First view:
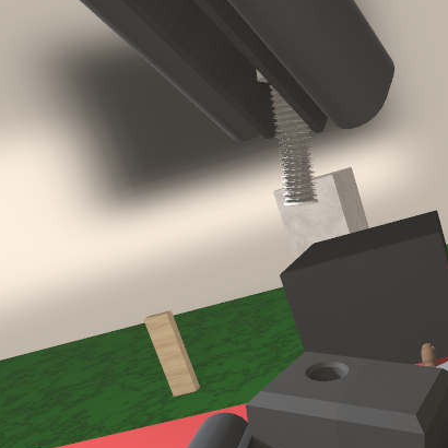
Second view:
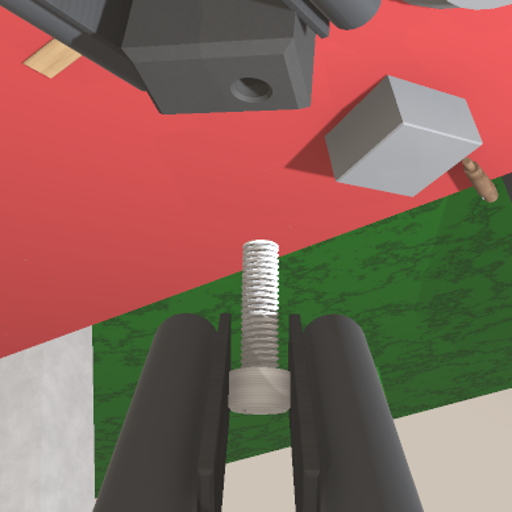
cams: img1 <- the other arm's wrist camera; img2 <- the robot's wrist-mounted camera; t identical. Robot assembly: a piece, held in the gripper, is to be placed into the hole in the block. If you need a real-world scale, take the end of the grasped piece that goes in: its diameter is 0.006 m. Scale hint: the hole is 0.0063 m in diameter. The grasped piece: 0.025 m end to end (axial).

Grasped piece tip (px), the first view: [301, 203]
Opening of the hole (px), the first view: [327, 371]
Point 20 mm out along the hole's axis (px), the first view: [319, 262]
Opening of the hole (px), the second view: [251, 90]
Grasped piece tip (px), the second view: [260, 245]
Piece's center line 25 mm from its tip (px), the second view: [259, 407]
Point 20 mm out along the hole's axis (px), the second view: [239, 187]
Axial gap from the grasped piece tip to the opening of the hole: 29.3 mm
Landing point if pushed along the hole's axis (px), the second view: [275, 98]
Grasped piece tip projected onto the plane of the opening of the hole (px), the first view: [314, 361]

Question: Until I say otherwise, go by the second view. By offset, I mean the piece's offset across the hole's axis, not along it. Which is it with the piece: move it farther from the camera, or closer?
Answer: Move it closer to the camera, 1.6 mm.

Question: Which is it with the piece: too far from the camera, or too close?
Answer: Too far from the camera, 1.6 mm.

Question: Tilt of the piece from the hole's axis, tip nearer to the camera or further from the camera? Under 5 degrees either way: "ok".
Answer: ok

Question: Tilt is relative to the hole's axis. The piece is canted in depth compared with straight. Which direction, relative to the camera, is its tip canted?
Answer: Toward the camera
